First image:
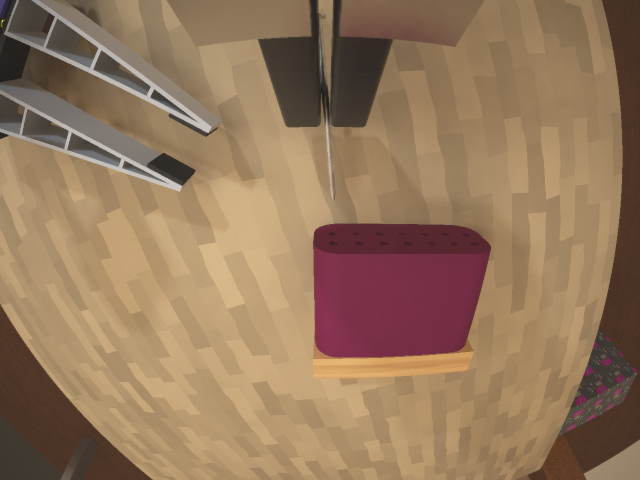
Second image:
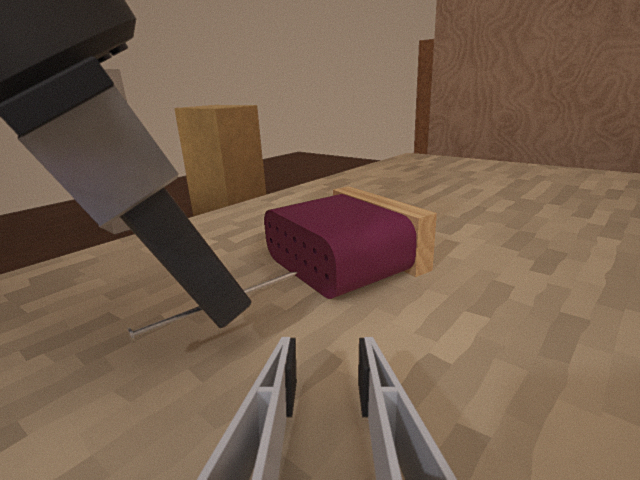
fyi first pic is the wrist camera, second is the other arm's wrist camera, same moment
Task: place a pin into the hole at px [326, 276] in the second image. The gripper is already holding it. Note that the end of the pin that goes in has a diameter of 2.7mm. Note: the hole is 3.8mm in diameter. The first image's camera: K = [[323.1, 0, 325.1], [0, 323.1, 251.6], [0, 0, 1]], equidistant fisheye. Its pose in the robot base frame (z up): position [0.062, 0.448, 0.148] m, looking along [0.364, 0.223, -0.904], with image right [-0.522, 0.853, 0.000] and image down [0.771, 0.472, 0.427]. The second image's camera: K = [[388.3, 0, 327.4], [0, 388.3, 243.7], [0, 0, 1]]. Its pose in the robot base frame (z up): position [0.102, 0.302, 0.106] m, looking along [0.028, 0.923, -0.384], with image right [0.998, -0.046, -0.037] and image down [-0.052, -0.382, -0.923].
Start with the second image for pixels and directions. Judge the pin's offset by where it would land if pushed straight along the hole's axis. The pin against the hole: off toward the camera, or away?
toward the camera
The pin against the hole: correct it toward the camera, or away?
away
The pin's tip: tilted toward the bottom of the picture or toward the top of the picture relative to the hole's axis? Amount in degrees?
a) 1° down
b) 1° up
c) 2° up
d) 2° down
c
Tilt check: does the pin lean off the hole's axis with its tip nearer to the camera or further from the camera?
Further
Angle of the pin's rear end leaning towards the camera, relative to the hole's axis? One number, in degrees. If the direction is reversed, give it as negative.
4
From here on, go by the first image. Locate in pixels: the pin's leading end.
(333, 202)
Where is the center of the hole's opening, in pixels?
(333, 233)
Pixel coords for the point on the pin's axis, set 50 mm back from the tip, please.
(323, 77)
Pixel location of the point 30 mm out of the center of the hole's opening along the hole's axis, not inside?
(333, 167)
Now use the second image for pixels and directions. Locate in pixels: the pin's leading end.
(296, 272)
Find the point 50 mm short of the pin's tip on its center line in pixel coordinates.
(196, 310)
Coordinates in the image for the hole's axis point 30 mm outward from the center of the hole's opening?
(274, 295)
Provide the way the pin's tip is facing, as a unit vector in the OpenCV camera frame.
[0.78, -0.27, 0.57]
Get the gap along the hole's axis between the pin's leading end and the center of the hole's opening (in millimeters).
17.1 mm
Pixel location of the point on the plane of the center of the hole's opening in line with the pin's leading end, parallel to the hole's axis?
(326, 263)
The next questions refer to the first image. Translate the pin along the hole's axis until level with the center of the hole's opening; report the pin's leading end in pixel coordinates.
(333, 240)
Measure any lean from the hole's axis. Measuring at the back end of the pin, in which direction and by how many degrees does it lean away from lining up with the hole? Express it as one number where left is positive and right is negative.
+5°
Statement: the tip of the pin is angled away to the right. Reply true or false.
true
